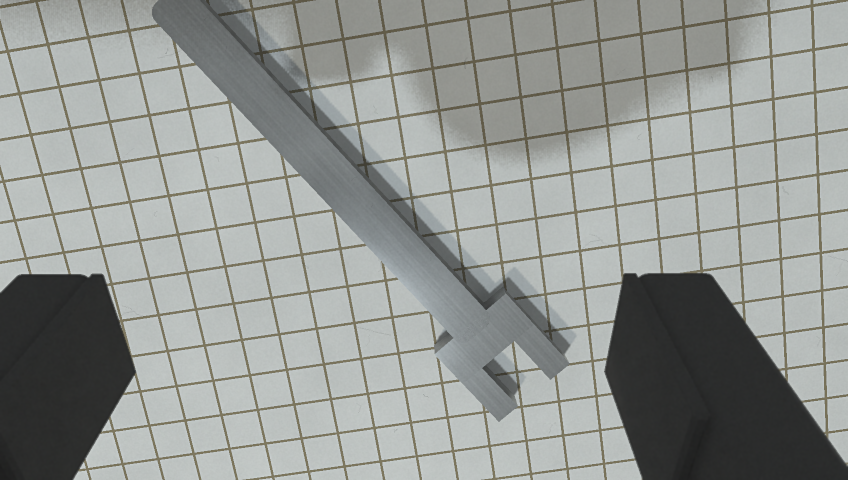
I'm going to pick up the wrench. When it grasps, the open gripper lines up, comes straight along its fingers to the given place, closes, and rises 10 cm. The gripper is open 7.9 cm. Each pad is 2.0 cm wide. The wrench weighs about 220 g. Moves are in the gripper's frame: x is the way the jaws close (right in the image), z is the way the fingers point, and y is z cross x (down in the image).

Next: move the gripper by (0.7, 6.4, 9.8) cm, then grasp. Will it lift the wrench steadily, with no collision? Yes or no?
No

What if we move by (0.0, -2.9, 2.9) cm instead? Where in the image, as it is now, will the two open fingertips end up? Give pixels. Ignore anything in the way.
(149, 94) and (595, 92)

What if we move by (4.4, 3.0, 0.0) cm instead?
(397, 450) and (823, 450)

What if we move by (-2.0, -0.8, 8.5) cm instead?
(174, 104) and (461, 103)

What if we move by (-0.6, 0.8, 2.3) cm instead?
(151, 281) and (546, 281)

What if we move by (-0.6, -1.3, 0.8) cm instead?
(89, 228) and (576, 227)

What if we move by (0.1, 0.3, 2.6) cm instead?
(185, 252) and (581, 251)

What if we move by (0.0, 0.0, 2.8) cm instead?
(181, 234) and (576, 233)
